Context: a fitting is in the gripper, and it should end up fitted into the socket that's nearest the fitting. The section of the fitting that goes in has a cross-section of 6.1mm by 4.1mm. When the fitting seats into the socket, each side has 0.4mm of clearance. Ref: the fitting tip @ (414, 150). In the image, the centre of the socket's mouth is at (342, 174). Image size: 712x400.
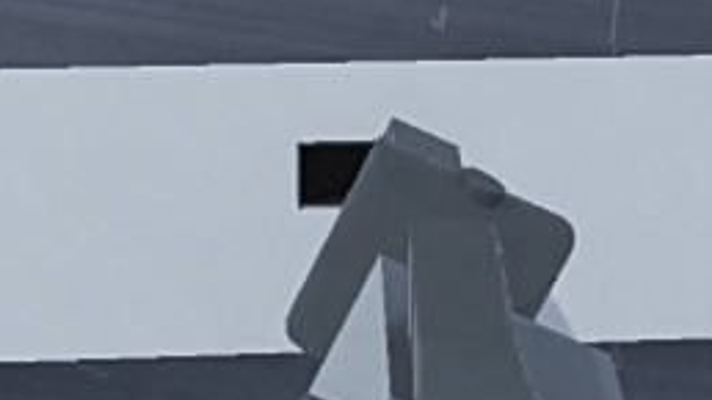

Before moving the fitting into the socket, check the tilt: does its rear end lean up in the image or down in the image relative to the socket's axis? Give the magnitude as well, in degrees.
down, 20.8 deg
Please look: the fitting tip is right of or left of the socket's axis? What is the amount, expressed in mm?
right, 5.6 mm
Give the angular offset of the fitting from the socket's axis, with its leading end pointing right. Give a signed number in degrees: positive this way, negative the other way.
5.4
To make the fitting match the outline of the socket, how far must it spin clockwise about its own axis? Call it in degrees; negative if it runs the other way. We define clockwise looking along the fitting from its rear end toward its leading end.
-25.5
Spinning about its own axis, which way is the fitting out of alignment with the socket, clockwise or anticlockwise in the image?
It's out clockwise.
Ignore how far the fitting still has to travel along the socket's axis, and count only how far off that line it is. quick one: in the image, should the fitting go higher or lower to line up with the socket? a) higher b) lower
b
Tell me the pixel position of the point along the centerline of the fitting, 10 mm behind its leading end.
(419, 197)
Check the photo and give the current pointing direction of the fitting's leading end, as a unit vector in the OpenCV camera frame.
[-0.01, -0.29, 0.96]
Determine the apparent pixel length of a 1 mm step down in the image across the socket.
11.9
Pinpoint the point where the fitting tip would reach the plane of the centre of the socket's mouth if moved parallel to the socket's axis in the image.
(407, 150)
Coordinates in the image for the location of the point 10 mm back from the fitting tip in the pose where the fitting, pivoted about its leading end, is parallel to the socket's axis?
(432, 151)
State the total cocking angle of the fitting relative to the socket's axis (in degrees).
21.5 deg
